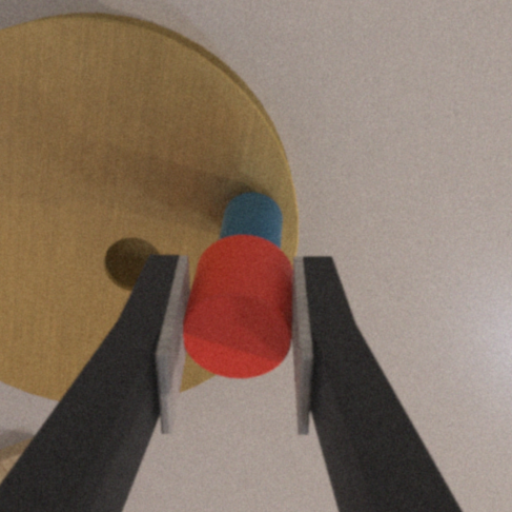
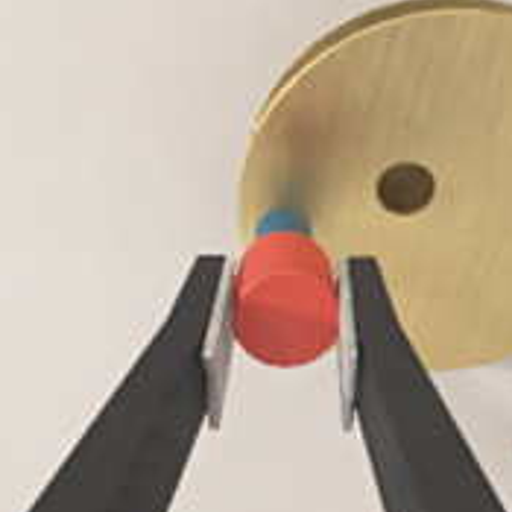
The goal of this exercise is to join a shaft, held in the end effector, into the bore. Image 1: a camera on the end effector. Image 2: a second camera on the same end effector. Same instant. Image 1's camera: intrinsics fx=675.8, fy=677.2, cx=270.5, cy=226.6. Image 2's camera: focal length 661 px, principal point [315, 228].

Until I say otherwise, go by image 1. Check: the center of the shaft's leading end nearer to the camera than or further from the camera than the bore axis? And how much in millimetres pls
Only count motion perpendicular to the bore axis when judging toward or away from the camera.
nearer, 19 mm

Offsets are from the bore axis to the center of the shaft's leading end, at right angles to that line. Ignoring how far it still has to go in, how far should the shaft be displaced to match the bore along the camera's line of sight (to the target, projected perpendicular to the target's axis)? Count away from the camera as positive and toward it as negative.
+19 mm

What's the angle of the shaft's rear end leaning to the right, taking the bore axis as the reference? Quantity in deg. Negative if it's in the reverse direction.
-3

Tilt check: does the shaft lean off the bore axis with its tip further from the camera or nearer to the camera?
nearer

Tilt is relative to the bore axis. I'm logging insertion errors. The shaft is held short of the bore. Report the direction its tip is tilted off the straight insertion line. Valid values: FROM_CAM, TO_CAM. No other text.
TO_CAM

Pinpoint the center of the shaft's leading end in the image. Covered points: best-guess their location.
[253, 218]

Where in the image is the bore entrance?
[133, 264]

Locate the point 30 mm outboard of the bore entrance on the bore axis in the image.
[112, 321]

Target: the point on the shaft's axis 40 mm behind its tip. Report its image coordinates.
[239, 316]

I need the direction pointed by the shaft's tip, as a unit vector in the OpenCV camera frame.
[0.05, -0.51, 0.86]

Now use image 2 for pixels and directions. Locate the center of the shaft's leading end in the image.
[282, 234]

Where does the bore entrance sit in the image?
[405, 189]

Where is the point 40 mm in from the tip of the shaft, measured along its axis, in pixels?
[286, 305]

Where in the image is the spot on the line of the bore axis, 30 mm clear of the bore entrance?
[418, 253]

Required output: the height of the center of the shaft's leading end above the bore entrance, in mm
1 mm

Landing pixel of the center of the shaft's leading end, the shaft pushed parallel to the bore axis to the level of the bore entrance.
[283, 231]

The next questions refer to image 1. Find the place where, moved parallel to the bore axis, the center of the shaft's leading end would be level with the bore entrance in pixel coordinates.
[253, 216]
